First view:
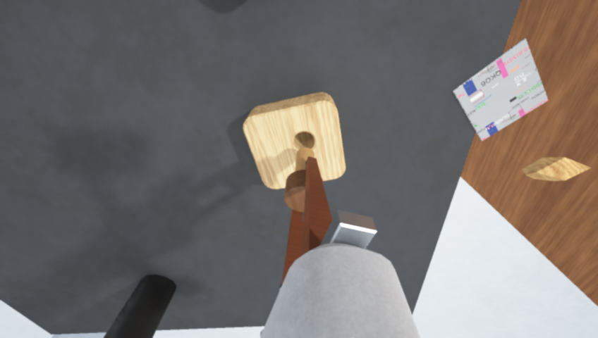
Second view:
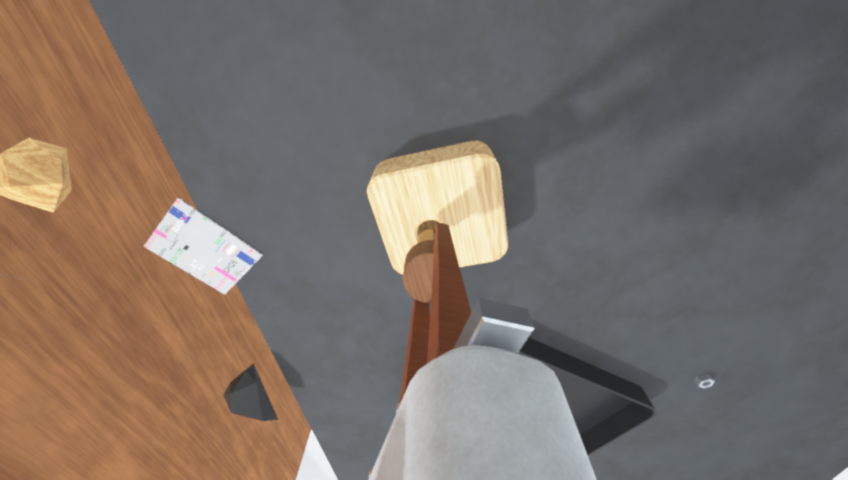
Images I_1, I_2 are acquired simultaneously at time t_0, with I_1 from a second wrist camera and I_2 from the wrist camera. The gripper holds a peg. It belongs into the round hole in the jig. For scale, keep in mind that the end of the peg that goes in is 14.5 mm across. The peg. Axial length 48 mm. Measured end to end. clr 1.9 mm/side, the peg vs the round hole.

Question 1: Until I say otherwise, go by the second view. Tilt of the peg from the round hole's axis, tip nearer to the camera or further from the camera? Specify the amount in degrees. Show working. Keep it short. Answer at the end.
If it were straight, the peg would be seen about 32° from end-on
It's seen about 21° from end-on
Its back end leans 32 - 21 = 11° nearer to the camera, so its tip points further from the camera
Answer: 11° further

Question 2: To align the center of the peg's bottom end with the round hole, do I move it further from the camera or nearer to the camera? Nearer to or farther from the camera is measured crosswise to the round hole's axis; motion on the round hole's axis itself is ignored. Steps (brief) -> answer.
The second view: tip at (429, 239), round hole at (431, 233)
The first view: tip at (305, 153), round hole at (304, 142)
Let g be the gap along the axis, d the offset away from the second view's camera, and s the offset to the right in the second view
s ≈ -1.0 mm
In the second view it looks 3.5 mm out along the axis: 0.52 g + 0.86 d = 3.5
In the first view it looks 8.6 mm out along the axis: 0.43 g - 0.9 d = 8.6
Solving: g = 12.6 mm, d = -3.5 mm
Answer: further
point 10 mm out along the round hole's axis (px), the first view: (304, 147)
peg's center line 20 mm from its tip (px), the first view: (304, 170)
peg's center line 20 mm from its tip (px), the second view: (430, 253)
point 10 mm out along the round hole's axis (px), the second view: (431, 242)
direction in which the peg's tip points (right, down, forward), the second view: [-0.02, -0.36, 0.93]
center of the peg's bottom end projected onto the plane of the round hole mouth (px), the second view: (429, 229)
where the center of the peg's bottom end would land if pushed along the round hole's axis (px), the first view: (305, 146)

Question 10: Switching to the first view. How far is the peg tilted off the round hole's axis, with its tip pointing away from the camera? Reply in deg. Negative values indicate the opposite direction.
-11

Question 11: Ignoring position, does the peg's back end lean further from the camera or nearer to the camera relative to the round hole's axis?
further
